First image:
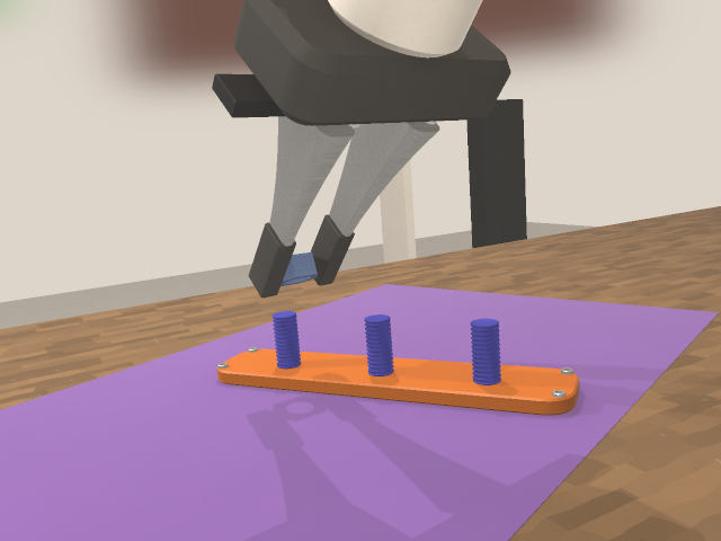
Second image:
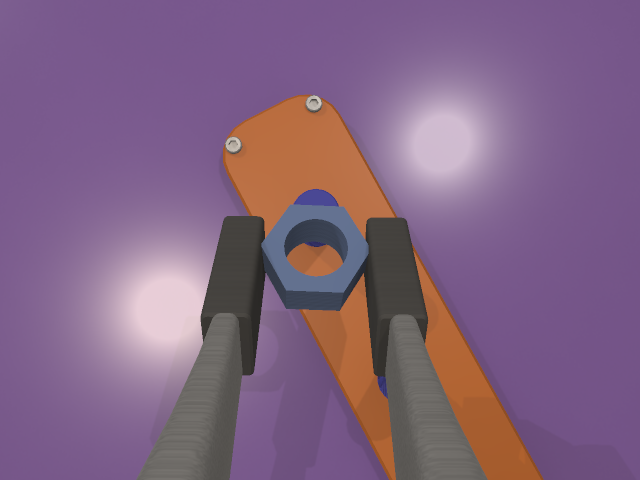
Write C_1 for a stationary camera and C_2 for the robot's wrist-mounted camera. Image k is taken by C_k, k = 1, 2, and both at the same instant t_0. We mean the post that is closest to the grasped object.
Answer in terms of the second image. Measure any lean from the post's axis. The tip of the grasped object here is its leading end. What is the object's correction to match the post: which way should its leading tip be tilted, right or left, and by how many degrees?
Right, 2 degrees

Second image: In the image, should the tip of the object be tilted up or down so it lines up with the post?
up

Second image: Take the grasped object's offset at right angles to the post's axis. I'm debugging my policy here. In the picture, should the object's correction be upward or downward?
Upward
